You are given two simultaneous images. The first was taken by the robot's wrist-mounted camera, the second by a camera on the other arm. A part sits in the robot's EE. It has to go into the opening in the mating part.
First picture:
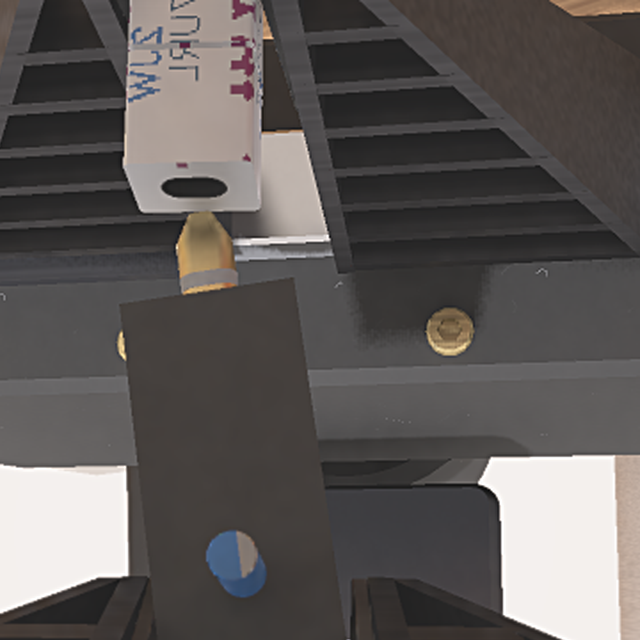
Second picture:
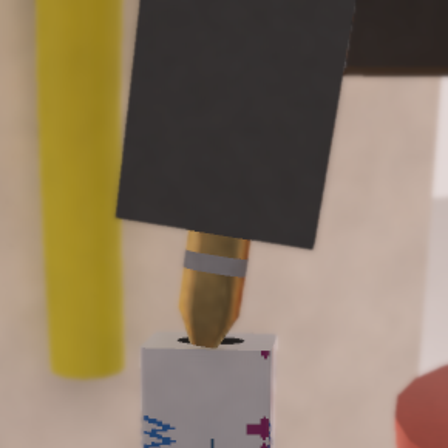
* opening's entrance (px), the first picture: (194, 187)
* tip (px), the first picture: (200, 215)
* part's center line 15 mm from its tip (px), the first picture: (226, 412)
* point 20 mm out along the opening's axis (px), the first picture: (187, 467)
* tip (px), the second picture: (204, 345)
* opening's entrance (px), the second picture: (210, 340)
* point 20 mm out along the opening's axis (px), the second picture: (211, 25)
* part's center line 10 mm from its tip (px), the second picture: (226, 188)
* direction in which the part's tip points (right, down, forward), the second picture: [-0.15, 0.94, 0.29]
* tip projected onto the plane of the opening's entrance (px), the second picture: (204, 349)
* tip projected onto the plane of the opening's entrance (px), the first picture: (200, 211)

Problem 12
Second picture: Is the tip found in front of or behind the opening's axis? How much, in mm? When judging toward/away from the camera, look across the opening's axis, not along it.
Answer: 3.5 mm in front

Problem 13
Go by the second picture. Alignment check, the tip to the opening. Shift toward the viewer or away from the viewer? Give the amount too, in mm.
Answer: 3.5 mm away

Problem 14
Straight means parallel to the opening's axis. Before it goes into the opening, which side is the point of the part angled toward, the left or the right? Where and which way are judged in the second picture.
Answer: It's angled toward the left.

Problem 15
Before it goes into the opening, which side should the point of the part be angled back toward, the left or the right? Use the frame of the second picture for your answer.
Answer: It should be angled back toward the right.

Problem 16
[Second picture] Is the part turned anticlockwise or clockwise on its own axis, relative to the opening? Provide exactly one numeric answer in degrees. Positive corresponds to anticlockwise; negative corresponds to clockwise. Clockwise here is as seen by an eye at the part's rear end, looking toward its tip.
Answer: 0
